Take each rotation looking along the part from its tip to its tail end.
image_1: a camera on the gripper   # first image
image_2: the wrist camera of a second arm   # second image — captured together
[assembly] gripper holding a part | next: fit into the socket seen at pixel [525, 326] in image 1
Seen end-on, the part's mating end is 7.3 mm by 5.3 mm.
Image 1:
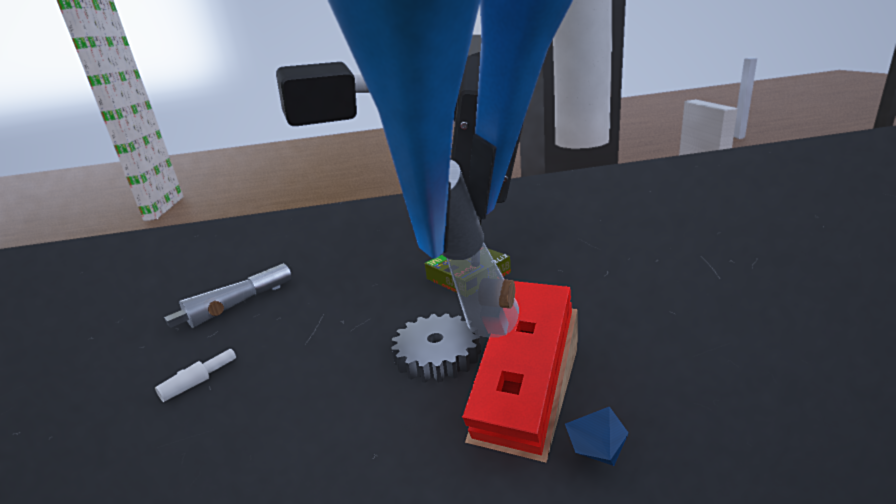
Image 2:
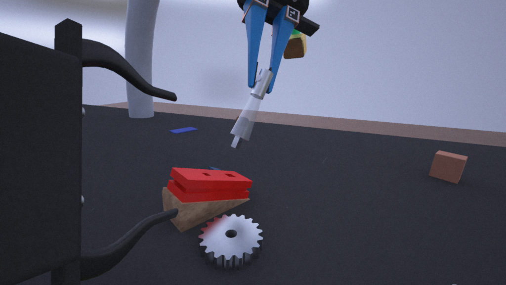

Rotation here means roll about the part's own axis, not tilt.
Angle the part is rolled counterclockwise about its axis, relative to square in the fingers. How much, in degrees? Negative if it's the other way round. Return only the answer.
-27

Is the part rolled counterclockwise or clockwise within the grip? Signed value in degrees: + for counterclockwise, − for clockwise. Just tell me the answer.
-27

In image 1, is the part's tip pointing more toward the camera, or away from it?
Away
